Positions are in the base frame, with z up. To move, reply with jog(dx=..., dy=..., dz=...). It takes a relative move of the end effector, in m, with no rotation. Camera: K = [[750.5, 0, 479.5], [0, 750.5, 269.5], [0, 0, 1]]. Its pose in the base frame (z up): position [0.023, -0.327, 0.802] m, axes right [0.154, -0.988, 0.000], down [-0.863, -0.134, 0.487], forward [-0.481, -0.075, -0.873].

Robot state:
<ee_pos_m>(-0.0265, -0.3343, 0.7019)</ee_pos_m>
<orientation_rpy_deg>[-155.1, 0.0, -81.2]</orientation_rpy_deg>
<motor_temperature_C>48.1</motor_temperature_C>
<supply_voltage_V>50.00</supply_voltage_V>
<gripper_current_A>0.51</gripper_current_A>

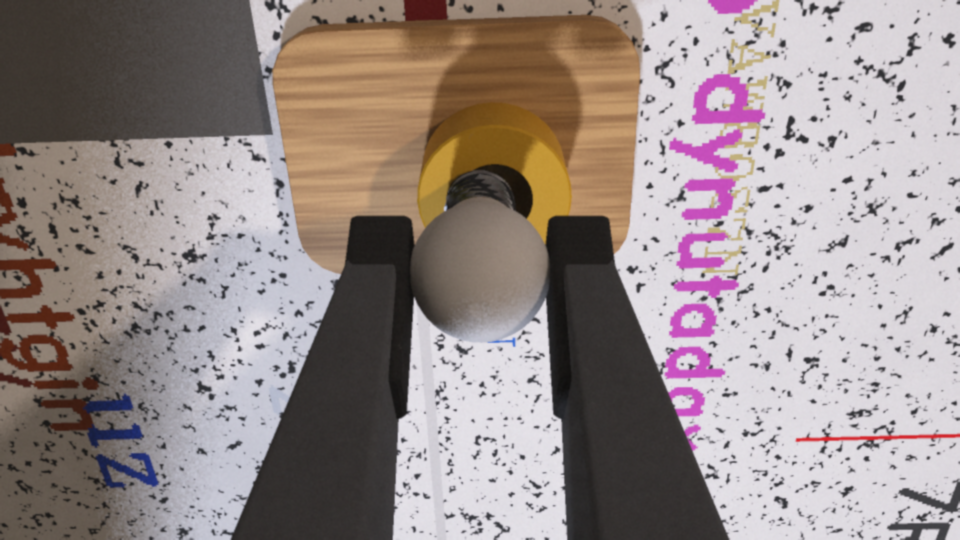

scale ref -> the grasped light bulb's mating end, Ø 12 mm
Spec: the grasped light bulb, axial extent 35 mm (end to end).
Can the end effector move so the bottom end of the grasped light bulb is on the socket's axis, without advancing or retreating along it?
jog(dx=0.0004, dy=-0.0024, dz=0.0000)
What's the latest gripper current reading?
0.51 A
